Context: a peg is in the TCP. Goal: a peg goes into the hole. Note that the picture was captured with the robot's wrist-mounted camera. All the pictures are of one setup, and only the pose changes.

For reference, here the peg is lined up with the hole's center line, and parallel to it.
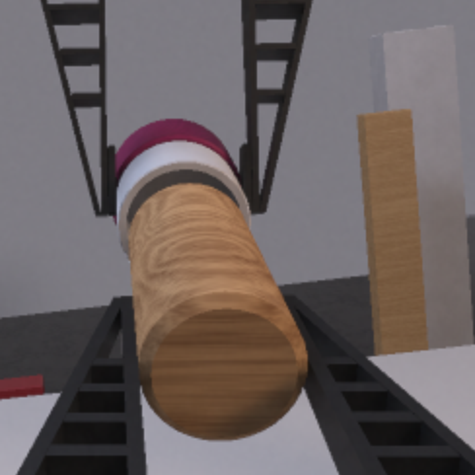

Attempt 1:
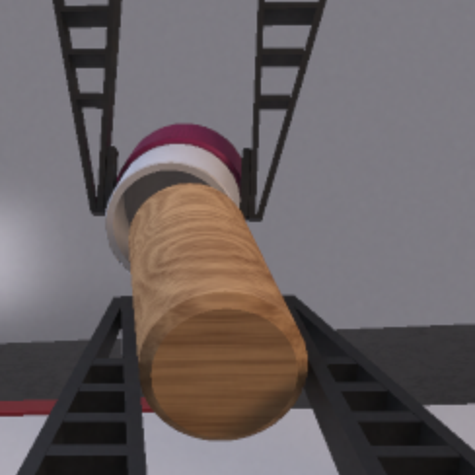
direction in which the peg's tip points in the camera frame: [0.05, -0.33, 0.94]
